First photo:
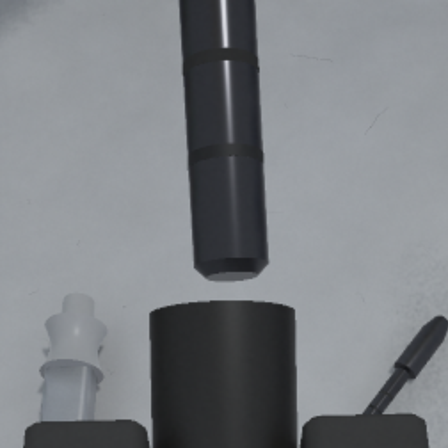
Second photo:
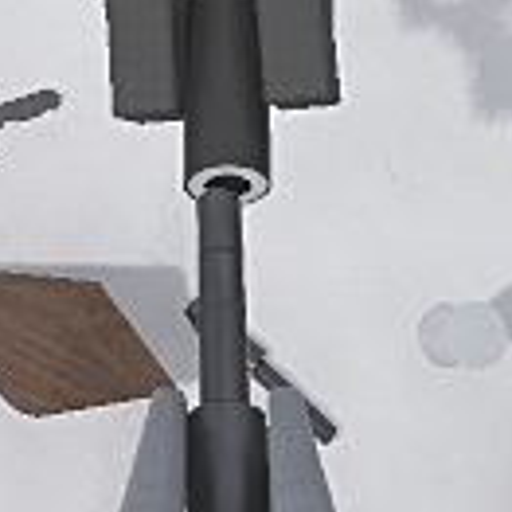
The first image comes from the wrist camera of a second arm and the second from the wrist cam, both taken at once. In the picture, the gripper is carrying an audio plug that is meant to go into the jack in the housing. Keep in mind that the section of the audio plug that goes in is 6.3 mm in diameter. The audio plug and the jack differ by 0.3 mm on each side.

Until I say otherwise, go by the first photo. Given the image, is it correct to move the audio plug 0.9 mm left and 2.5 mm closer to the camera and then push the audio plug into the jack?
Not yet. That move goes the wrong way. Move the audio plug 0.9 mm left and 2.5 mm farther from the camera. Then slide it straight in.
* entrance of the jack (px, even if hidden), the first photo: [222, 314]
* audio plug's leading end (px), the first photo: [232, 276]
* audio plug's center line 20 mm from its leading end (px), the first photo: [218, 34]
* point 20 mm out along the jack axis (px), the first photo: [217, 82]
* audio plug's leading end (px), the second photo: [218, 195]
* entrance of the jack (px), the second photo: [227, 185]
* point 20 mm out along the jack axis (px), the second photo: [228, 326]
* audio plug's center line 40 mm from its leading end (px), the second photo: [228, 505]
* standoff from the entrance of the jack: 2.7 mm
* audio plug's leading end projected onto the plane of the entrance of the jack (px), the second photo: [218, 177]
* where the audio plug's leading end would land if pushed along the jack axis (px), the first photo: [232, 308]
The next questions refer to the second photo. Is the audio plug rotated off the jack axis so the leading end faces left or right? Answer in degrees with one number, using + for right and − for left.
-2
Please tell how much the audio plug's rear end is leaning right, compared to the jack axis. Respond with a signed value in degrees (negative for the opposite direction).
2
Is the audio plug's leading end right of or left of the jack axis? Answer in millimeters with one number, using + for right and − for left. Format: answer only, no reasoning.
-1.3
